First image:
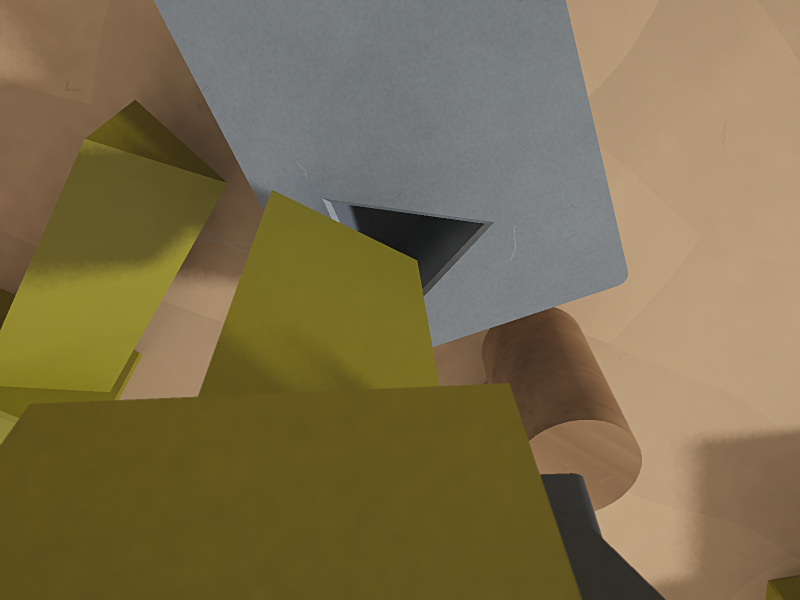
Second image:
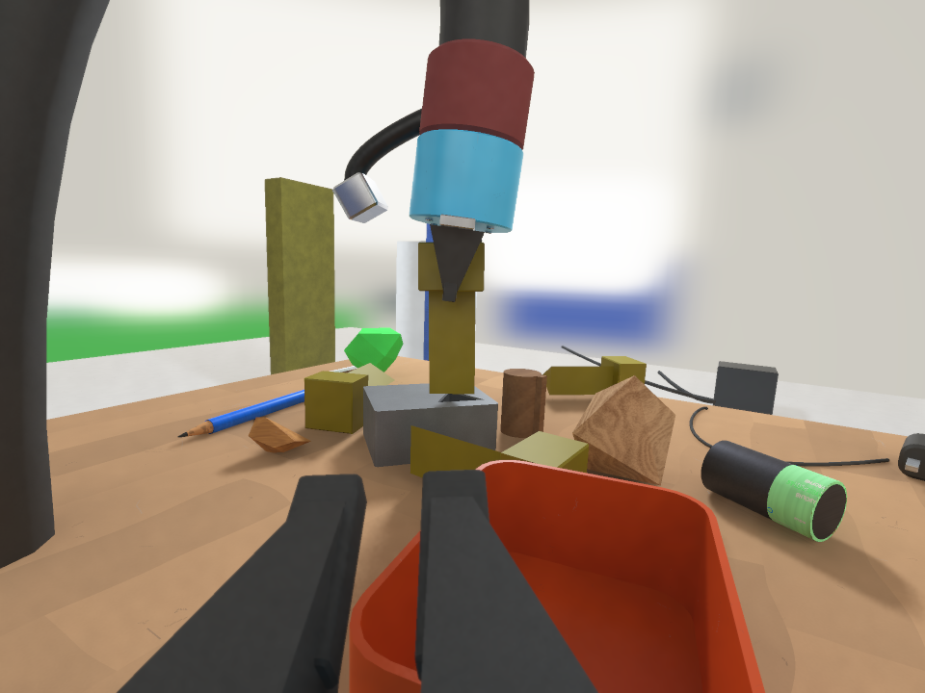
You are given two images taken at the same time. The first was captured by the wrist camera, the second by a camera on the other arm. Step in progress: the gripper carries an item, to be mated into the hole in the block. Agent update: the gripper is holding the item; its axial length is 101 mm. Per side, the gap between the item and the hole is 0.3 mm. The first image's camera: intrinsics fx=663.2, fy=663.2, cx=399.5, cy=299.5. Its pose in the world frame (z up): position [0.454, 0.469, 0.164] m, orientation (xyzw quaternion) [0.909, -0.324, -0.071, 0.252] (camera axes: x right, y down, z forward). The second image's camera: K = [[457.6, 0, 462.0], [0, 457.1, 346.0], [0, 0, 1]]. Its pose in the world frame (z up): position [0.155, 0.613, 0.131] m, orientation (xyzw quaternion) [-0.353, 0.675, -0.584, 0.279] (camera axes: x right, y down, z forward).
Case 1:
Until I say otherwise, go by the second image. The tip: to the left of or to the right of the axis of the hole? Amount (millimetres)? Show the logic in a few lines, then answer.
Tip at [452, 390], hole at [456, 397]
Gap along the axis ≈ 8.8 mm
Pushed straight in, it lands at [452, 402]
Its miss has a component of 4.7 px to the left
Scale that way ≈ 1.38 px/mm
Offset = 4.7 / 1.38 = 3.4 mm
So: 3.4 mm left

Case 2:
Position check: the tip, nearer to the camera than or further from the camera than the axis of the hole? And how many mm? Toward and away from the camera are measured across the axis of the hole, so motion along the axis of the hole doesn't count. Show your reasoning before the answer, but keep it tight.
The second image: tip at [452, 390], hole at [456, 397]
The first image: tip at [326, 263], hole at [401, 255]
Let g be the gap along the axis, d the offset away from the second image's camera, and s the offset to the right in the second image
s ≈ -3.4 mm
In the second image it looks 4.4 mm out along the axis: 0.96 g + 0.27 d = 4.4
In the first image it looks -14.9 mm across the axis (right is positive): 1.0 d - 0.03 s = -14.9
Solving: g = 8.8 mm, d = -15.0 mm
So: 15.0 mm nearer

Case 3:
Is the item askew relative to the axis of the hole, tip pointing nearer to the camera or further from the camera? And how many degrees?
1° nearer

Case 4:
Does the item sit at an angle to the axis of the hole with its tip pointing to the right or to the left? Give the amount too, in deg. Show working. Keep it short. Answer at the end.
Tip at [452, 390]
50 mm back along its center line: [452, 320]
If it were straight, that would be at [454, 320]
The difference has a component of 2.3 px to the left
At about 1.45 px/mm, that's 2.3 / 1.45 = 1.6 mm
Its tail end leans asin(1.6 / 50) = 2° that way, so its tip points to the right
So: 2° right

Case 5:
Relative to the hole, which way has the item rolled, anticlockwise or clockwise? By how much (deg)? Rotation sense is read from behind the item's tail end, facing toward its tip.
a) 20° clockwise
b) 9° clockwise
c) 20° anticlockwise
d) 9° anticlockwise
a
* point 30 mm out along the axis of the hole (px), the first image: [407, 332]
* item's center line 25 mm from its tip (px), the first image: [319, 328]
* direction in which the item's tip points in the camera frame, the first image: [-0.05, -0.48, 0.88]
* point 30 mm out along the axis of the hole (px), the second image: [458, 357]
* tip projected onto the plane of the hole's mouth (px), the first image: [328, 244]

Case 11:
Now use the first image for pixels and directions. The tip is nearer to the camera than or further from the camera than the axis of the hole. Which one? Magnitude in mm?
1.9 mm nearer

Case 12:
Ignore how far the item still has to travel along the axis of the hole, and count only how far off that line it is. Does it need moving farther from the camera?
Yes.
